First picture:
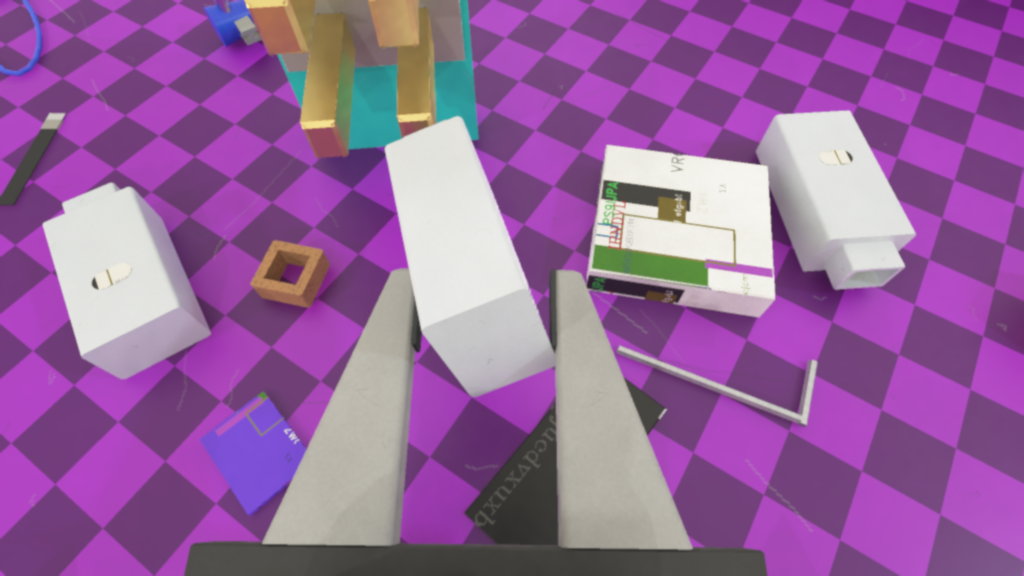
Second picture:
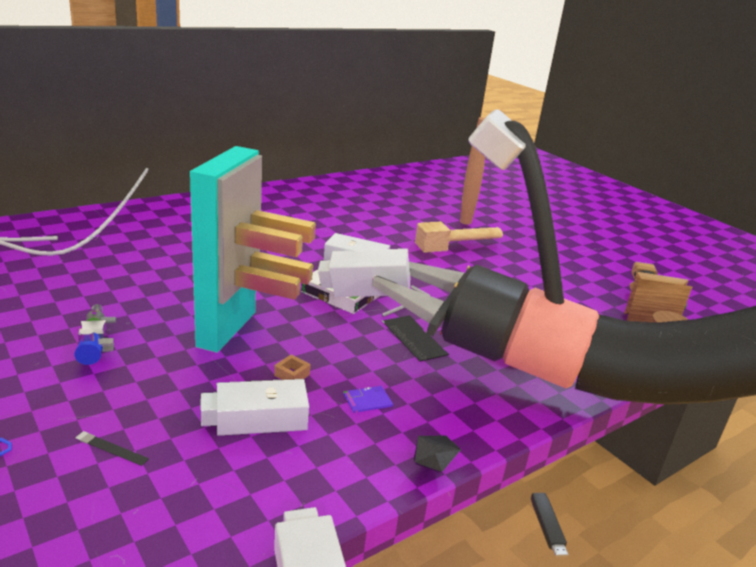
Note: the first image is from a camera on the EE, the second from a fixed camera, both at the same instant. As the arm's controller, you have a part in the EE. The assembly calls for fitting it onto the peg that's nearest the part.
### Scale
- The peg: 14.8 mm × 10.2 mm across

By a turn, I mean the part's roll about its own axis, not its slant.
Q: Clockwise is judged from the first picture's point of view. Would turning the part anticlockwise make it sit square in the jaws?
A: No
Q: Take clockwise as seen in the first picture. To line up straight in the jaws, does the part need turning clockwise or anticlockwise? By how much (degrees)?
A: Clockwise, 15.9°
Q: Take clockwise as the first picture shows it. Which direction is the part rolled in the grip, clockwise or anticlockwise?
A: Anticlockwise
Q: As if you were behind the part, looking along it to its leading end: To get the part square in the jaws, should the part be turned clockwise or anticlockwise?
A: Clockwise
